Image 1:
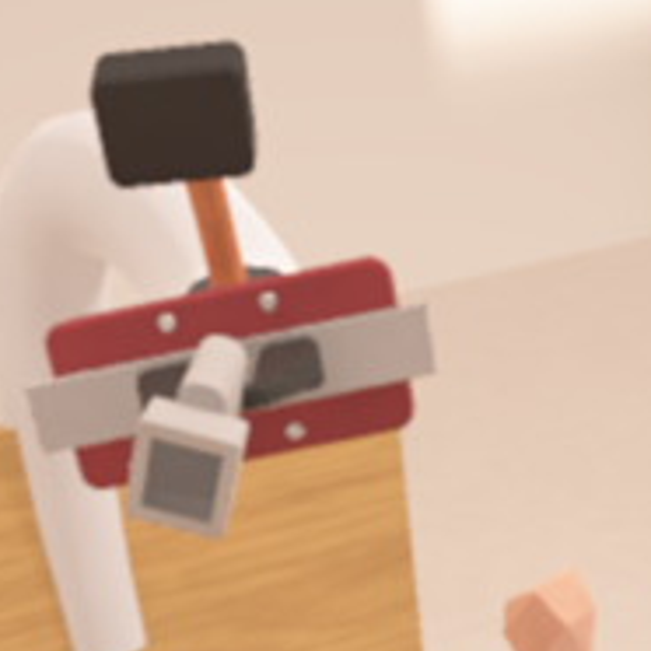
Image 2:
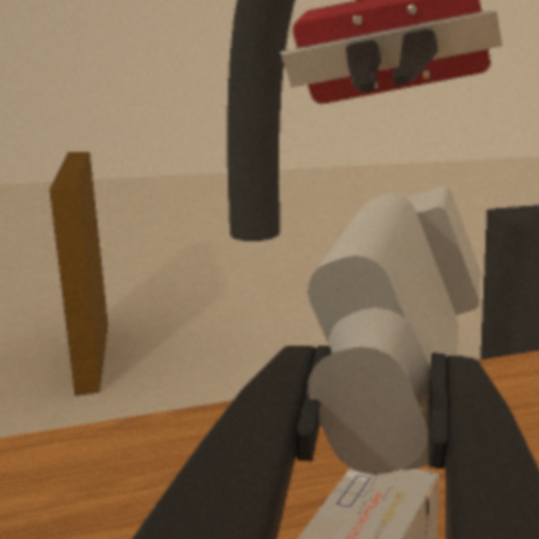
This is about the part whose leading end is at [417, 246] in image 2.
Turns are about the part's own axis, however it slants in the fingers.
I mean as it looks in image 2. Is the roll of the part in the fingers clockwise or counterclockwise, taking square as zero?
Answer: counterclockwise
